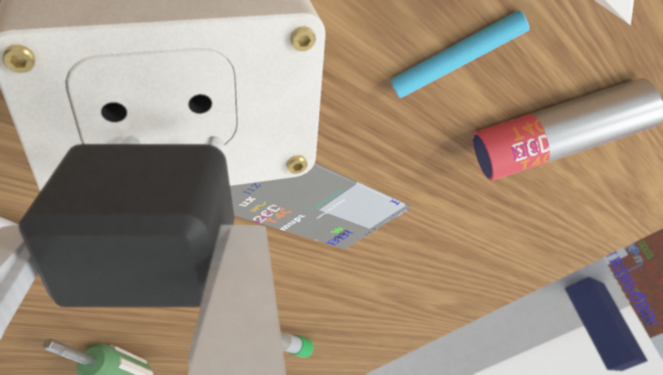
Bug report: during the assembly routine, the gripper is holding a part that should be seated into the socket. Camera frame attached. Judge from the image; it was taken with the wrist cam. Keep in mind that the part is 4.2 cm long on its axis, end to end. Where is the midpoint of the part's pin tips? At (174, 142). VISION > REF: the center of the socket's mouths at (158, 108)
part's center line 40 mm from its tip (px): (122, 265)
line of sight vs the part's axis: 36°
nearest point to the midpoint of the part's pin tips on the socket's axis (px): (159, 120)
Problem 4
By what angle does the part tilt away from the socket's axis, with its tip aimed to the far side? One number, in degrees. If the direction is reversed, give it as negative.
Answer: 6
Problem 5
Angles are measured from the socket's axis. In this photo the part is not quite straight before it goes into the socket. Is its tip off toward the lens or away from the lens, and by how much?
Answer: Away from the lens, 6°
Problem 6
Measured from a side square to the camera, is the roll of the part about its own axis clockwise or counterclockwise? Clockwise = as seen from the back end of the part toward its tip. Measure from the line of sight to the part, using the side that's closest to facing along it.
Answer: counterclockwise
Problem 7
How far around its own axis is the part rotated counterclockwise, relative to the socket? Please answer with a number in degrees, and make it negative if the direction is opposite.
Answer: 4
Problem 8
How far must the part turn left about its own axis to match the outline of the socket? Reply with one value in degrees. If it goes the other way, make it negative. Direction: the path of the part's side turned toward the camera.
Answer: -4
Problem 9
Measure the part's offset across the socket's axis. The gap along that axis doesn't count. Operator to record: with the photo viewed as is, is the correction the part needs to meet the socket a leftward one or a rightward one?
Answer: Leftward
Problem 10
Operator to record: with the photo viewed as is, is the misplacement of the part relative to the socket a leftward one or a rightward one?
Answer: Rightward
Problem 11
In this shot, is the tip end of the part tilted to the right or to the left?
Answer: It's tilted to the right.
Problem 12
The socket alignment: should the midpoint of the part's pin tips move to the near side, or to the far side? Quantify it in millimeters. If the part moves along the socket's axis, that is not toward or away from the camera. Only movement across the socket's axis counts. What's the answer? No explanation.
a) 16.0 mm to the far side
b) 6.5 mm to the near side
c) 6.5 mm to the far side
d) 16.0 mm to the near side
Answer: b
